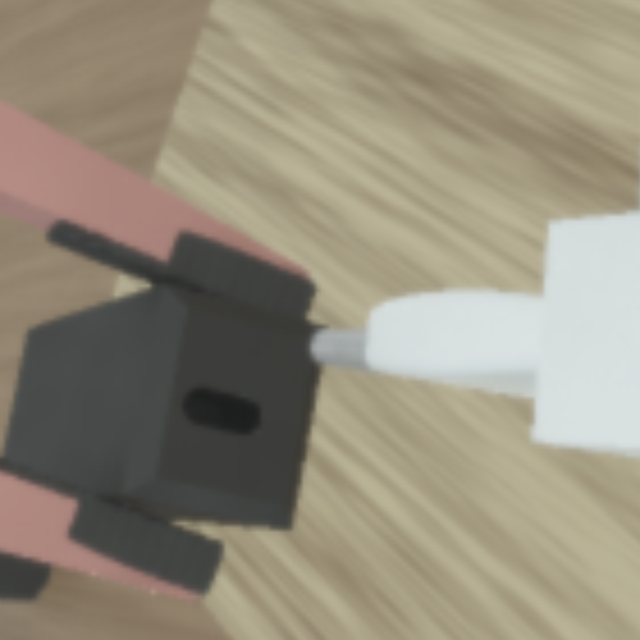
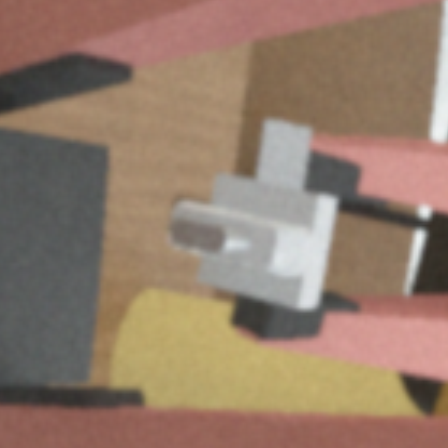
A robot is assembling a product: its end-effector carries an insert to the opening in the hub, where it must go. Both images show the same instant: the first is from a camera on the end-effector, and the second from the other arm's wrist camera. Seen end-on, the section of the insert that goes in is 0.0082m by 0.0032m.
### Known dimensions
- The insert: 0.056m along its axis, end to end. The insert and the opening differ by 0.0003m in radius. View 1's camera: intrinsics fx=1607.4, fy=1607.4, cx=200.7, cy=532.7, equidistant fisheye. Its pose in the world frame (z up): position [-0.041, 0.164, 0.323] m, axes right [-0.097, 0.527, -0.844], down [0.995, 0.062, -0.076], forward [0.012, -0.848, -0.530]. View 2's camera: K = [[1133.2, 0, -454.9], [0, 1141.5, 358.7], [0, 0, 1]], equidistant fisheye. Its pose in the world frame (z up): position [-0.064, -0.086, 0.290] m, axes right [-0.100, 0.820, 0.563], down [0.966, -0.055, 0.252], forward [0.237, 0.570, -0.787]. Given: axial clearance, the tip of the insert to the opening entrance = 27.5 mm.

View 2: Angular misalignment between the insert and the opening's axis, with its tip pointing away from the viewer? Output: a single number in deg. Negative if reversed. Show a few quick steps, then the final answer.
Tip at (197, 235)
50 mm back along its center line: (285, 241)
If it were straight, that would be at (364, 256)
The difference has a component of 74.5 px away from the viewer
At about 5.34 px/mm, that's 74.5 / 5.34 = 14.0 mm
Its tail end leans asin(14.0 / 50) = 16° that way, so its tip points toward the viewer
Answer: -16
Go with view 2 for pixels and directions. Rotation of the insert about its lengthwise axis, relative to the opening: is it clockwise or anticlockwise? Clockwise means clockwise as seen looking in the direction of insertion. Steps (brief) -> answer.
Across its tip, its midline runs from (195, 247) to (200, 222)
Matched to the opening, that would run from (196, 247) to (198, 222)
So it's rolled about 6° anticlockwise
Answer: anticlockwise
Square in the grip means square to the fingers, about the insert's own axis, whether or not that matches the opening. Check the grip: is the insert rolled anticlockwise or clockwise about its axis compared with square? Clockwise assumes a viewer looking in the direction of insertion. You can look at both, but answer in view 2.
clockwise
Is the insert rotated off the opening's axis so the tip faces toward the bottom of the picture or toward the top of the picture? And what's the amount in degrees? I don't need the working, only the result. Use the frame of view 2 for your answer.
1 degree down
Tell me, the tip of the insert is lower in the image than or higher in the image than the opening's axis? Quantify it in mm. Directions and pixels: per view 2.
4.6 mm higher
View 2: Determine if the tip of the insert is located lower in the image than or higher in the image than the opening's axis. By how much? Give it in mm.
4.6 mm higher
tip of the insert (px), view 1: (344, 350)
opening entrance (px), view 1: (223, 411)
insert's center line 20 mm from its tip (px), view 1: (507, 347)
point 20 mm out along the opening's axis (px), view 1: (301, 404)
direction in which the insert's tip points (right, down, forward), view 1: [-0.60, -0.07, 0.80]
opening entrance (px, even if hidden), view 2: (52, 264)
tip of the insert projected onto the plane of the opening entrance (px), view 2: (56, 219)
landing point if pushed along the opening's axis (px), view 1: (231, 368)
